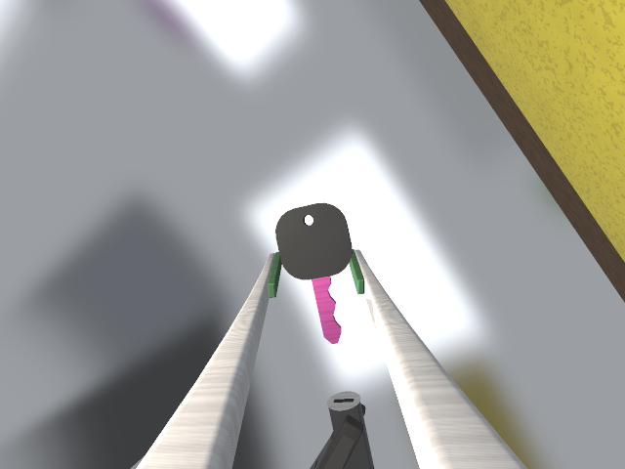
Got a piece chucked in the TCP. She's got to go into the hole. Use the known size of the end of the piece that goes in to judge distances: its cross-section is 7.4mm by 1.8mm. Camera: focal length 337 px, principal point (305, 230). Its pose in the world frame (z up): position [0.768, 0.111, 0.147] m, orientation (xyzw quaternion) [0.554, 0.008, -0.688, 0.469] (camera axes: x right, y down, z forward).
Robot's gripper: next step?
Roll the piece 4 degrees clockwise, as seen from its back end. Move the piece 1.4 mm to the left and 2.0 mm away from the viewer. Then push it straight in.
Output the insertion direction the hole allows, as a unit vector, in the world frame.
[0.64, -0.69, 0.34]
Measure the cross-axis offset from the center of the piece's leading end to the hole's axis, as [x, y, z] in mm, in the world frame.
[-1.4, -0.4, 1.9]
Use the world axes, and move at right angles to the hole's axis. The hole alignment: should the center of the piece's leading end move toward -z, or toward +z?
+z
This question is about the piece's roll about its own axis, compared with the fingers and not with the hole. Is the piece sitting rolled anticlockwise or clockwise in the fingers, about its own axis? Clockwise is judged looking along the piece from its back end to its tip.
Clockwise
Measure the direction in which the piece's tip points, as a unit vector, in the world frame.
[0.63, -0.70, 0.34]
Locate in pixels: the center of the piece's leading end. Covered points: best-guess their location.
(335, 342)
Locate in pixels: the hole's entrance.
(343, 400)
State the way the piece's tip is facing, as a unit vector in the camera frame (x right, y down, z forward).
[0.21, 0.98, 0.02]
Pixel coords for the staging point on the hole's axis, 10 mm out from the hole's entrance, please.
(338, 375)
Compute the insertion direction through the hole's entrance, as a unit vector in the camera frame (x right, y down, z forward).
[0.21, 0.98, 0.01]
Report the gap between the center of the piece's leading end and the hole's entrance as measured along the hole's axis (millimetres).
23.5 mm
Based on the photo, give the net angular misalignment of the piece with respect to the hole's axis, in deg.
1 degree
